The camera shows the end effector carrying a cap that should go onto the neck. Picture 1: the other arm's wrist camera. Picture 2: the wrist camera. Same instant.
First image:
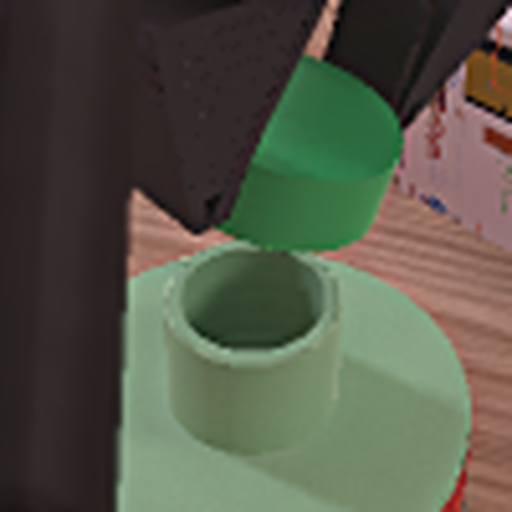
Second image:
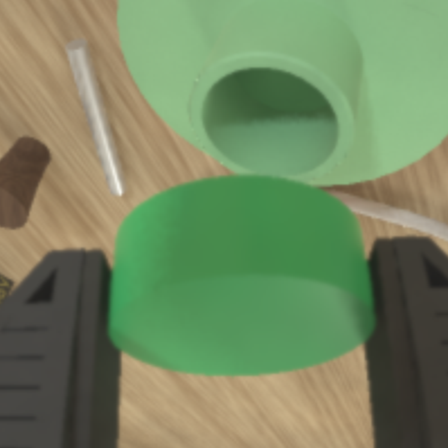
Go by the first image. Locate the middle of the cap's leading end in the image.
[267, 180]

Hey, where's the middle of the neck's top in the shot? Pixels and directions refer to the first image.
[253, 297]

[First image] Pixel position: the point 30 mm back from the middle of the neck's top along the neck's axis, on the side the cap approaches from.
[253, 147]

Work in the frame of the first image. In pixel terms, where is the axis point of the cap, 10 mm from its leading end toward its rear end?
[287, 124]

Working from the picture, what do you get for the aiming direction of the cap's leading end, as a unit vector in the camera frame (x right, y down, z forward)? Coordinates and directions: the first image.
[-0.32, 0.83, 0.45]

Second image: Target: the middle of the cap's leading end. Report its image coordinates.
[238, 248]

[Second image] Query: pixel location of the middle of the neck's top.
[269, 125]

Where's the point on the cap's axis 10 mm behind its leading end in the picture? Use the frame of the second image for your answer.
[241, 317]

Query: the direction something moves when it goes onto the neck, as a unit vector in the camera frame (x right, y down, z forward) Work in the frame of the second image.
[0.25, -0.83, 0.50]

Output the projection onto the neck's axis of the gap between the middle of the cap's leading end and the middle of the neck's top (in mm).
24.3 mm

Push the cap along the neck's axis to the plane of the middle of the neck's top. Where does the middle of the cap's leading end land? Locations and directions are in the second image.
[273, 135]

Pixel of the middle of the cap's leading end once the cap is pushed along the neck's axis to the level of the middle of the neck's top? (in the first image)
[265, 300]

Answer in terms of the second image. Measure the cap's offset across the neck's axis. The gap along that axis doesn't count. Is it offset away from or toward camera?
Away

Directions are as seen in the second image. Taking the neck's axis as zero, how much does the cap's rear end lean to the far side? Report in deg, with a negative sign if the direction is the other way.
5.3

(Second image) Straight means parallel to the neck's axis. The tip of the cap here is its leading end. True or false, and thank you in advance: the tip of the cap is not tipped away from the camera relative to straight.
True

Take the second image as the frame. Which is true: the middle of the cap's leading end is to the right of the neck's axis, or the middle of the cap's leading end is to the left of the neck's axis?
Right

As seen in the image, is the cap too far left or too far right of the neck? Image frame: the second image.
Too far right

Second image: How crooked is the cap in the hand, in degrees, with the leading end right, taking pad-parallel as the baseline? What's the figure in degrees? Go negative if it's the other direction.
0.0

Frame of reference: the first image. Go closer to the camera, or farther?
Farther.
